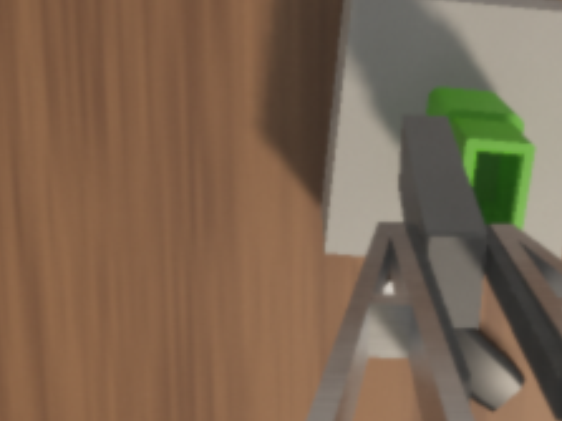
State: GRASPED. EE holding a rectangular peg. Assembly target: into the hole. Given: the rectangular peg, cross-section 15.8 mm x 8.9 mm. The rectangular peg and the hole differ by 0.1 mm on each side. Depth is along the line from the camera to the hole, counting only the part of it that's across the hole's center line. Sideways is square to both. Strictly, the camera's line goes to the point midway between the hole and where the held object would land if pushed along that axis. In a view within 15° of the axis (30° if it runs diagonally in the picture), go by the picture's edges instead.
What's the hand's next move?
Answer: Swing the rectangular peg's tail end 5° right and 3° towards the camera, pivoting on its tip. Turn it 4° clockwise, as seen from its tail end. Move the rectangular peg 8.8 mm right and 15.9 mm away from the camera. Then slide it straight in.
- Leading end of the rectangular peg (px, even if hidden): (421, 150)
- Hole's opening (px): (494, 190)
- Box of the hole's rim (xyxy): [467, 151, 521, 228]
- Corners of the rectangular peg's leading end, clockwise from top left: (404, 116), (443, 117), (438, 184), (401, 182)
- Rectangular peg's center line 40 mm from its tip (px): (445, 250)
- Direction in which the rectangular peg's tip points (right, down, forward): [0.06, -0.27, 0.96]
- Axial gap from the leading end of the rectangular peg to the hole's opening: 2.1 mm
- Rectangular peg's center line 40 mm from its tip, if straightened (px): (460, 230)
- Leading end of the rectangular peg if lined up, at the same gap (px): (496, 193)
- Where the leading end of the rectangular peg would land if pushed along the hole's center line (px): (420, 147)
